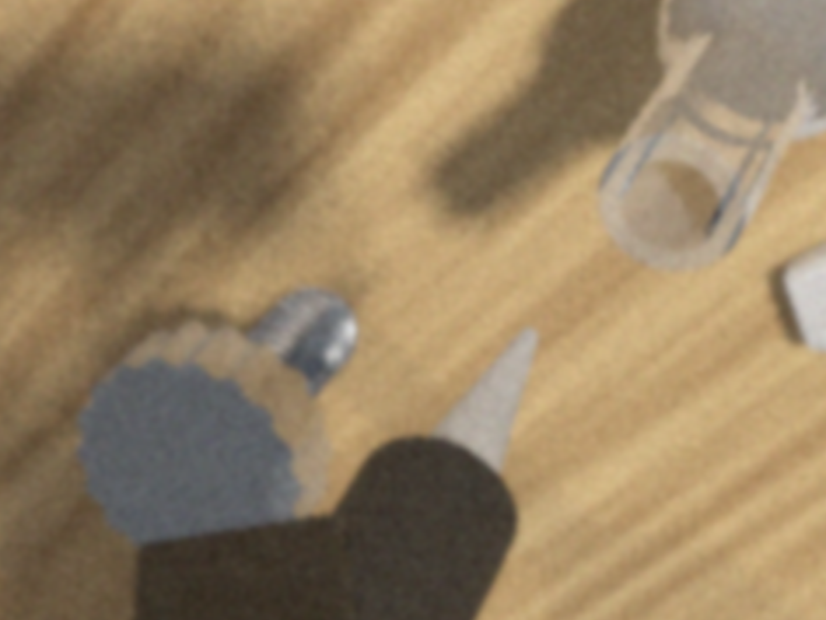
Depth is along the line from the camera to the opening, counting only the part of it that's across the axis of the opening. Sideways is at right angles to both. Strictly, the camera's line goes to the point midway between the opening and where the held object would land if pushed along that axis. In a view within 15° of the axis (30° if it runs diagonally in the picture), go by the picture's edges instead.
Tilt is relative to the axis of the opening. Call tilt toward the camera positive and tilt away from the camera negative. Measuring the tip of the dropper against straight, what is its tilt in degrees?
+2°
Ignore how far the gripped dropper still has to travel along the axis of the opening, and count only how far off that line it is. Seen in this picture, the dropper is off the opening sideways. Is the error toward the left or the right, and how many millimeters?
Toward the left, 4.8 mm
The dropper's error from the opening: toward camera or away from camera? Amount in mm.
Away from camera, 15.4 mm.
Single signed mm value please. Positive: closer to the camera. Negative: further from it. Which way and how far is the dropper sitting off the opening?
-15.4
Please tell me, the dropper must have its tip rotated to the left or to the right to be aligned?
To the right.
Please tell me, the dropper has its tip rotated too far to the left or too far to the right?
Too far to the left.
